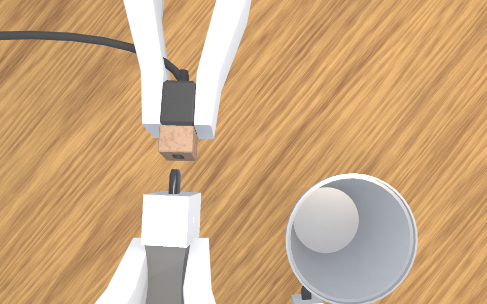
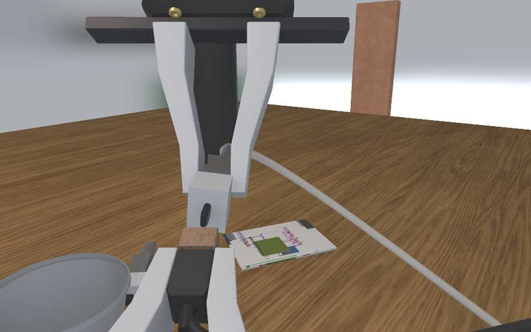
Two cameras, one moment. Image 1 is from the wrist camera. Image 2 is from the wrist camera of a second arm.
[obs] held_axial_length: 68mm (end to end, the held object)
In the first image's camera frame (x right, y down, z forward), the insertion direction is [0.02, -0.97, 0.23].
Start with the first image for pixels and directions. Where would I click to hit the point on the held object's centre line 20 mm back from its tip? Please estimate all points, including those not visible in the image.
(172, 235)
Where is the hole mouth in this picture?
(178, 156)
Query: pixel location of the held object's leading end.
(175, 169)
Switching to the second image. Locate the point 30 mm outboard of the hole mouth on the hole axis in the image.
(214, 187)
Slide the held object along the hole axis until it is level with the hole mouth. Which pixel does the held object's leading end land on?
(200, 232)
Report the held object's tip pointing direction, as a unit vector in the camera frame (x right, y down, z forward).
[-0.01, 0.36, -0.93]
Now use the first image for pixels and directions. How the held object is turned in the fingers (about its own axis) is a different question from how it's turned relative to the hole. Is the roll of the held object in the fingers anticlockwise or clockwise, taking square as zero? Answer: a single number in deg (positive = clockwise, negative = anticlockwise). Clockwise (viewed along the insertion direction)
-6.9
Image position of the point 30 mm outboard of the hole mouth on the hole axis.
(172, 253)
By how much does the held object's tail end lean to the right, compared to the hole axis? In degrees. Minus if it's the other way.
0.9
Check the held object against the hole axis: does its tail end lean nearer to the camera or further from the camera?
further
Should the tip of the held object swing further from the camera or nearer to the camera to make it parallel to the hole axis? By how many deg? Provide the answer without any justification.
10.7 deg further
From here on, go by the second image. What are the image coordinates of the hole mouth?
(202, 243)
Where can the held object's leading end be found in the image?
(203, 221)
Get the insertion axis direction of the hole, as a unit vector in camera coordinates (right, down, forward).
[0.00, 0.52, -0.85]
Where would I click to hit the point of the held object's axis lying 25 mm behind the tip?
(214, 188)
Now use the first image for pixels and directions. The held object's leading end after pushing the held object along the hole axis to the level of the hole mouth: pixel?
(176, 153)
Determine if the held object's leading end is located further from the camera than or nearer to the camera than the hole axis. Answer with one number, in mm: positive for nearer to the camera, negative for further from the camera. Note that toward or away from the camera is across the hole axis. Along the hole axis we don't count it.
4.4
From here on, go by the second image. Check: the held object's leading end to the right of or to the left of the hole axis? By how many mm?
1.2 mm left
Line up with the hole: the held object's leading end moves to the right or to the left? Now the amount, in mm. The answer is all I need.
1.2 mm right
